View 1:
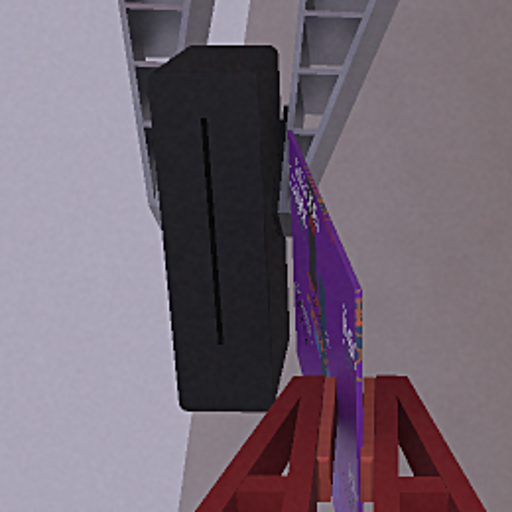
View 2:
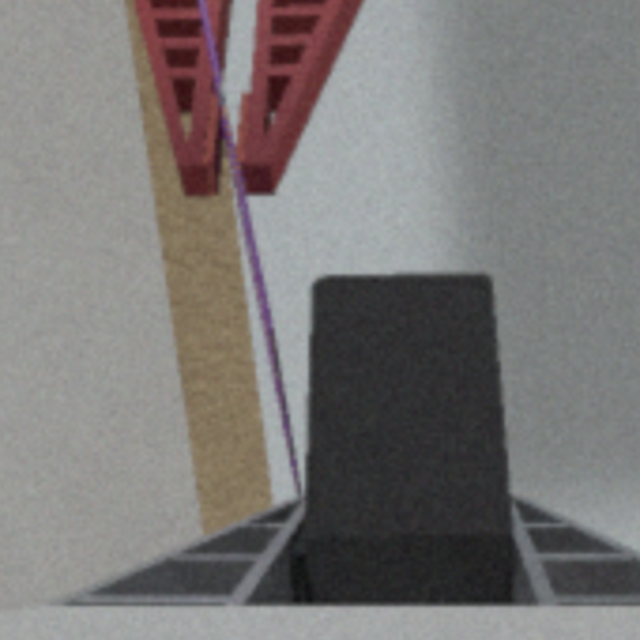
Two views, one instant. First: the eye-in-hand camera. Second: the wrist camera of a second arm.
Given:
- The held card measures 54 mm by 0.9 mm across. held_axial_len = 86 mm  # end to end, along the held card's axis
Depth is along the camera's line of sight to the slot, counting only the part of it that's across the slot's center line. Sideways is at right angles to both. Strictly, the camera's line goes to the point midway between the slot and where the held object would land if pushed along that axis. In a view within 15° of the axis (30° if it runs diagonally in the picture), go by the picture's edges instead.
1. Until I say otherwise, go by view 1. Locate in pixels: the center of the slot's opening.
(212, 237)

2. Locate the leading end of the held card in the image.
(294, 246)

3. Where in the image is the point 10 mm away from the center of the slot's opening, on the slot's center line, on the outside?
(204, 253)

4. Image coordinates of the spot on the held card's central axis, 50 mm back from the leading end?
(324, 347)

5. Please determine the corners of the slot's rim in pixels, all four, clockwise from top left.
(201, 122), (207, 122), (223, 341), (217, 341)

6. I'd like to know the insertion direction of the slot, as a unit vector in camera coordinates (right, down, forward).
[0.02, -0.40, 0.92]

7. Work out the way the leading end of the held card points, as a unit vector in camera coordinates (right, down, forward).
[-0.19, -0.41, 0.89]

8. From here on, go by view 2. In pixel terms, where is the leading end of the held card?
(291, 444)

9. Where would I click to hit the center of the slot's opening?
(403, 438)

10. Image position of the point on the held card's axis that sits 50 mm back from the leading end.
(247, 233)

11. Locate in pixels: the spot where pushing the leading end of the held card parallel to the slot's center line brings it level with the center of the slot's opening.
(291, 447)

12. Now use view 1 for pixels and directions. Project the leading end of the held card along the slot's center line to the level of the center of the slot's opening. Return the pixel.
(294, 245)

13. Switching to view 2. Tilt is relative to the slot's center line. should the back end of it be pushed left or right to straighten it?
right

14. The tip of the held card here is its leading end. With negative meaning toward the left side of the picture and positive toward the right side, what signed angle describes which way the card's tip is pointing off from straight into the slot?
+12°

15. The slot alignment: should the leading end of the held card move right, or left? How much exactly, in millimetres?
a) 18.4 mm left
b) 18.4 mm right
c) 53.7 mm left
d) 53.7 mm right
b

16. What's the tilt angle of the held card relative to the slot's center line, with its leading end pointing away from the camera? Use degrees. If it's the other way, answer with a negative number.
-2

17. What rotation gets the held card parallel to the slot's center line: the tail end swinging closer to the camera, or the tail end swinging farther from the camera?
closer

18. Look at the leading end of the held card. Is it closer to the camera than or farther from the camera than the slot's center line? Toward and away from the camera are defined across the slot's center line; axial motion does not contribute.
farther

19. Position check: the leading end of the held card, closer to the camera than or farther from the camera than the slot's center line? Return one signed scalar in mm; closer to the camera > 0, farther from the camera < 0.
-2.9

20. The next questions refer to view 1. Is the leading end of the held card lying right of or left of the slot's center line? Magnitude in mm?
right, 17.8 mm
